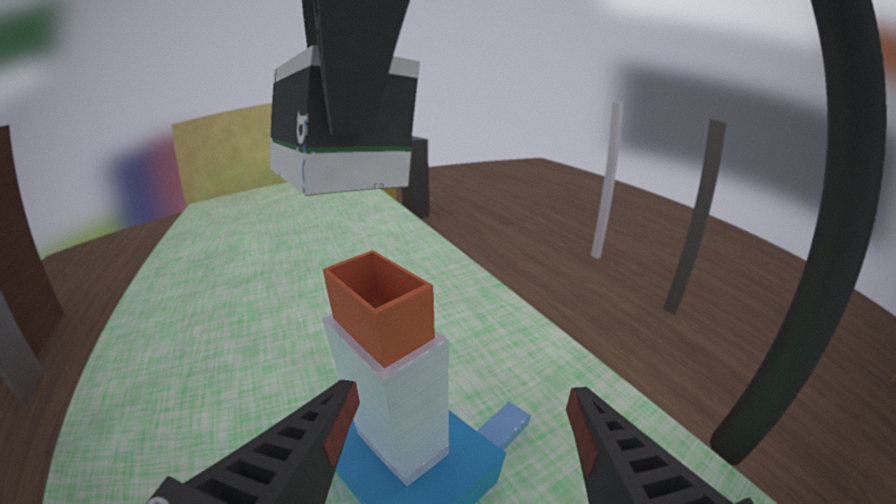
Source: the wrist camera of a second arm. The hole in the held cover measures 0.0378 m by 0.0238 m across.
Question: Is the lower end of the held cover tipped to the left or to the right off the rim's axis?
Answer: left

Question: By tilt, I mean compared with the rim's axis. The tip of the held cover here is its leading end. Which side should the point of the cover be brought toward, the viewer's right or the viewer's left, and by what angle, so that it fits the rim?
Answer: The viewer's right, 7°

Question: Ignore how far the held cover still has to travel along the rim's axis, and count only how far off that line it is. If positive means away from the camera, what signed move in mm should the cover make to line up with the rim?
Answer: +3.8 mm

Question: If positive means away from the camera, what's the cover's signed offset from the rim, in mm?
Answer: -3.8 mm

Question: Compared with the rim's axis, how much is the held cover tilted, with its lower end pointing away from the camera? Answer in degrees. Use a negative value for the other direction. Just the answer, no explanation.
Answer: -2

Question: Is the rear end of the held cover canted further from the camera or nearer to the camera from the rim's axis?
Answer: further

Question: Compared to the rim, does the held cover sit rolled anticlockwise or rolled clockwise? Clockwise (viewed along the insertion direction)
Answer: clockwise

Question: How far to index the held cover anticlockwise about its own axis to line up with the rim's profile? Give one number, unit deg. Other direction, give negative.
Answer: 4

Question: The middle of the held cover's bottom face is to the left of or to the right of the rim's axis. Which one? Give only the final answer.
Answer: left

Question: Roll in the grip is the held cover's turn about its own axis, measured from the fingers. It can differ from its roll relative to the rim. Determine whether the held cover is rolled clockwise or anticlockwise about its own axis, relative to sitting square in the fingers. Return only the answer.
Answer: anticlockwise
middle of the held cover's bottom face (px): (329, 176)
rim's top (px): (373, 276)
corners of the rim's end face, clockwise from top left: (322, 268), (372, 249), (433, 285), (375, 313)
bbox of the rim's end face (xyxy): [322, 249, 433, 313]
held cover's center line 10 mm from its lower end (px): (330, 142)
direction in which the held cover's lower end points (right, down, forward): [-0.11, 0.92, 0.38]
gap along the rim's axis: 37.9 mm
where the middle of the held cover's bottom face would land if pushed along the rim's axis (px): (345, 286)
